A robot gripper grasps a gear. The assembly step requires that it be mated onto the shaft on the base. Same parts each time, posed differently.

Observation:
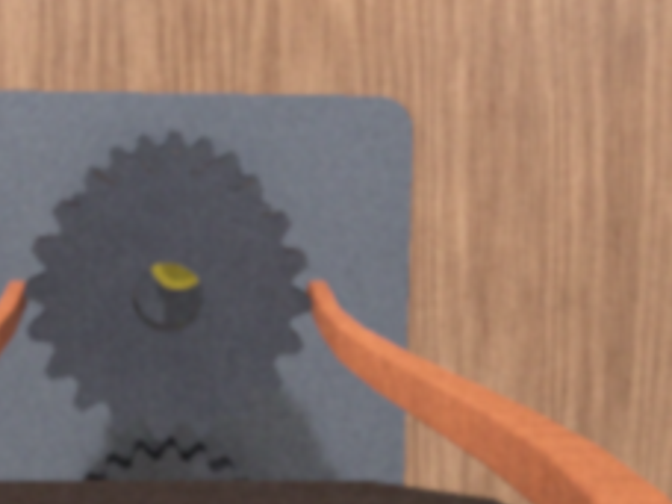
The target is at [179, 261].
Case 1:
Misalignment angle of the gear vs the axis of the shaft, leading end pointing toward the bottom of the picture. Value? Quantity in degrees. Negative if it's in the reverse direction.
0

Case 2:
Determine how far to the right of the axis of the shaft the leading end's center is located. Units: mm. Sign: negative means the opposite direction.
-3

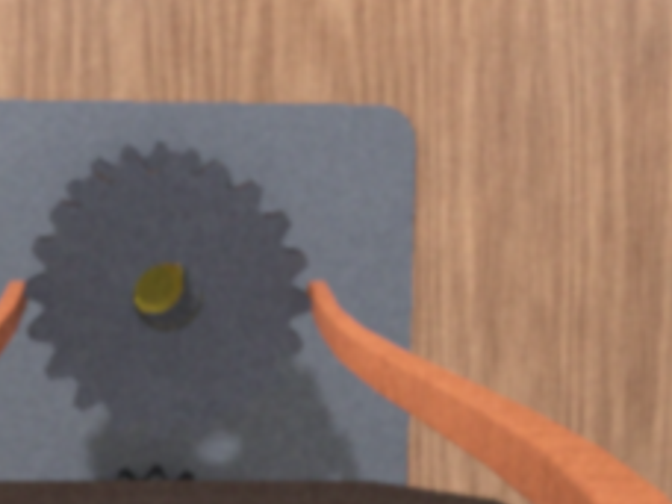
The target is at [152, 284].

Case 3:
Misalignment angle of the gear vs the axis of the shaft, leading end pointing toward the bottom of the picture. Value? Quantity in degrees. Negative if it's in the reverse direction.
0

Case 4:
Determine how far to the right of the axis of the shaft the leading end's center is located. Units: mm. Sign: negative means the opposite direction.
3

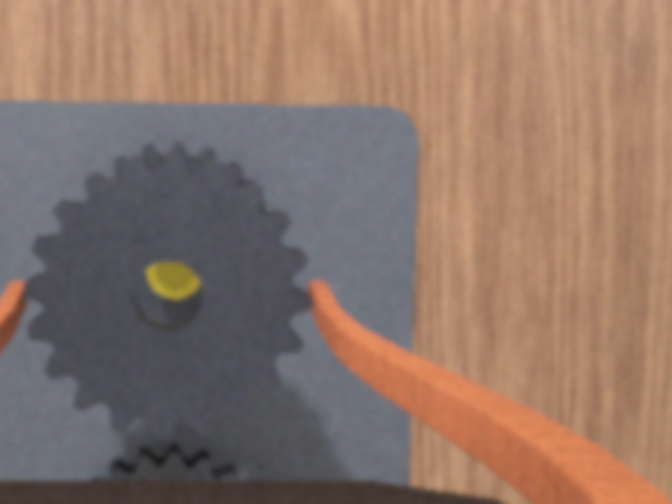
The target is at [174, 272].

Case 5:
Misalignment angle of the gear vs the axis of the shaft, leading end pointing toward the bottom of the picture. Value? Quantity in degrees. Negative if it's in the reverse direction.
2

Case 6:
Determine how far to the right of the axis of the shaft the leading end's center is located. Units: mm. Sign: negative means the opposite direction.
-2

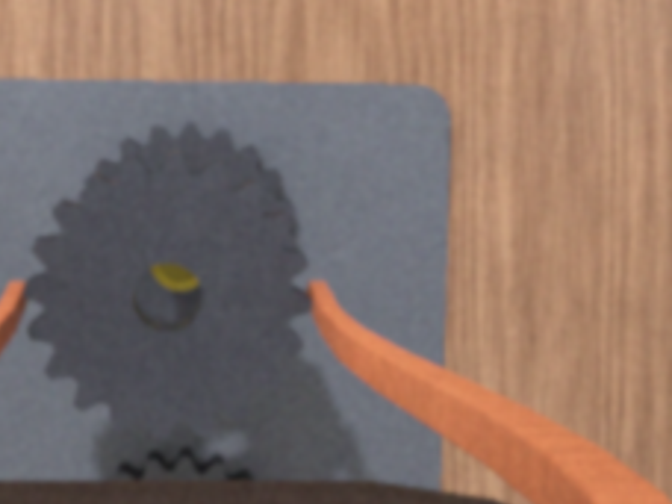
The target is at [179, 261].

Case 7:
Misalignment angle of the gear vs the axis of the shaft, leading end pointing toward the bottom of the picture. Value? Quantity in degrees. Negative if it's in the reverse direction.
0

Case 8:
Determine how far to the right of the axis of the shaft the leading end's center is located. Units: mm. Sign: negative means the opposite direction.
-2

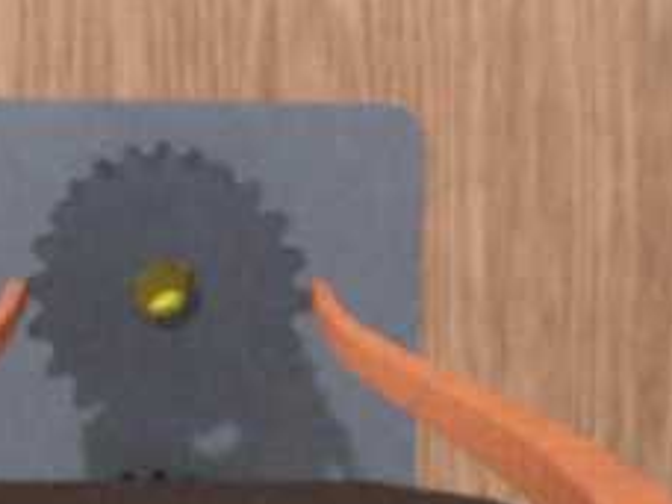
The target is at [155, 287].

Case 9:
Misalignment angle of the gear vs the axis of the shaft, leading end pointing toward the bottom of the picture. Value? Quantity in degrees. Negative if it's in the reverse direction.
3

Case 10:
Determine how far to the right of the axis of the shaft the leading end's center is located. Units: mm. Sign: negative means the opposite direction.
2

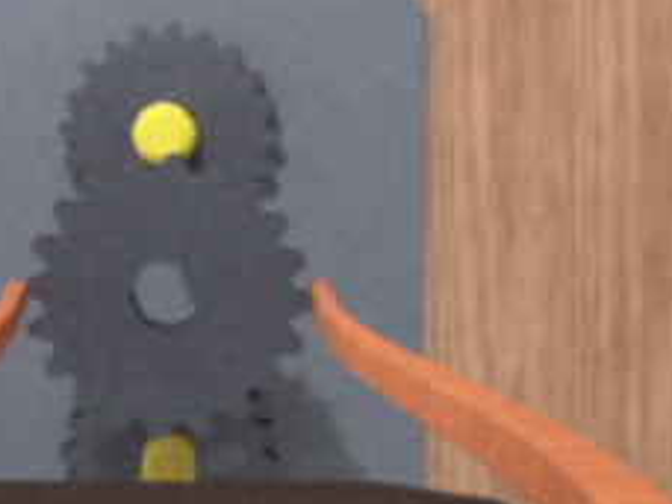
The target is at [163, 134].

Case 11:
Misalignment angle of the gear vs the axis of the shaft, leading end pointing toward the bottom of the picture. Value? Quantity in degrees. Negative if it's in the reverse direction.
1

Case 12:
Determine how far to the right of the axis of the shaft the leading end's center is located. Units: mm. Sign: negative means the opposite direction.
1
